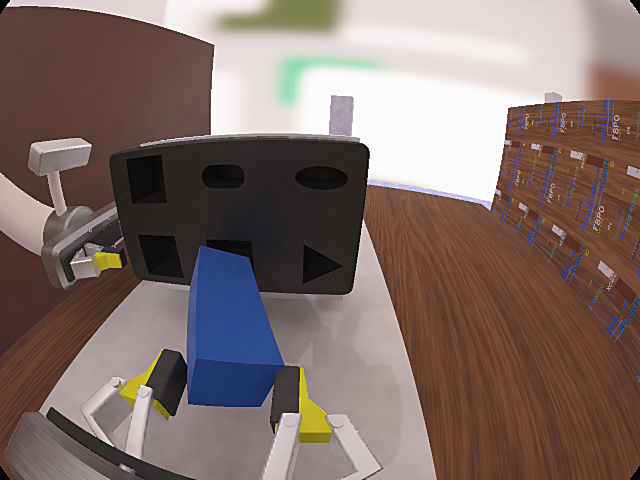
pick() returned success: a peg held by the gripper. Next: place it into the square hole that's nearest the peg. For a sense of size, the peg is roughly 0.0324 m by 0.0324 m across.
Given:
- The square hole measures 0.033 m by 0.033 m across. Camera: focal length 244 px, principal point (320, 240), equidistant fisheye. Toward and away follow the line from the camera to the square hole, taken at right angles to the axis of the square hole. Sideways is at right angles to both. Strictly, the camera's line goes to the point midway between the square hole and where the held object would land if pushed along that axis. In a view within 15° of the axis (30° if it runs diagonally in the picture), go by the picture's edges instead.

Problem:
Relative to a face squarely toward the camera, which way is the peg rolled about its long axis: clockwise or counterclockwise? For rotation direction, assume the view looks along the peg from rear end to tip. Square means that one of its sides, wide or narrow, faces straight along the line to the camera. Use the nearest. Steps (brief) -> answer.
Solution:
Across its tip, its midline runs from (194, 267) to (241, 278)
Square to the camera, that would run from (194, 274) to (242, 271)
So it's rolled about 18° clockwise
Answer: Clockwise
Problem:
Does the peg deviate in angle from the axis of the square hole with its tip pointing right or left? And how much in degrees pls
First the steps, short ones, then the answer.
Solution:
Tip at (218, 273)
50 mm back along its center line: (223, 326)
If it were straight, that would be at (188, 327)
The difference has a component of 30.0 px right
At about 2.04 px/mm, that's 30.0 / 2.04 = 14.7 mm
Its rear end leans asin(14.7 / 50) = 17° that way, so its tip points left
Answer: Left, 17 degrees
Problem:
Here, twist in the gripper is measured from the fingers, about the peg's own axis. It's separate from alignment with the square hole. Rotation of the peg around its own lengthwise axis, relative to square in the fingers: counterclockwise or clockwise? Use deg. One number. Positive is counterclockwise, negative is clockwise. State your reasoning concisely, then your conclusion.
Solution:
Across its tip, its midline runs from (194, 267) to (241, 278)
Square in the fingers, that would run from (194, 276) to (242, 269)
So it's rolled about 23° clockwise
Answer: -23
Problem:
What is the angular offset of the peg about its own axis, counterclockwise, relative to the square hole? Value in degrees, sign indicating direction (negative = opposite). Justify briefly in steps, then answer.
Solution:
Across its tip, its midline runs from (194, 267) to (241, 278)
Matched to the square hole, that would run from (194, 276) to (242, 269)
So it's rolled about 24° clockwise
Answer: -24
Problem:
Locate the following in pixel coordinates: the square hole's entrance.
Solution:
(230, 261)
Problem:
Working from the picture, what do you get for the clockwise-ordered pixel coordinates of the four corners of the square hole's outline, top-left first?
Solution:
(205, 239), (251, 241), (255, 282), (213, 279)
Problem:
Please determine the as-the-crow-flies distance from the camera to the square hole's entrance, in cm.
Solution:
17.3 cm
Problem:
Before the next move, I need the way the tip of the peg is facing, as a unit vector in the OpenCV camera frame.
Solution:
[-0.38, -0.41, 0.83]
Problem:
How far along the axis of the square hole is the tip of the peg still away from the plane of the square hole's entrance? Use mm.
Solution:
15.0 mm
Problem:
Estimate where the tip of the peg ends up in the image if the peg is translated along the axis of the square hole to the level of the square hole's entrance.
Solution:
(225, 261)
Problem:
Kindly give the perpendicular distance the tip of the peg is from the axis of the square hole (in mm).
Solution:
4.1 mm
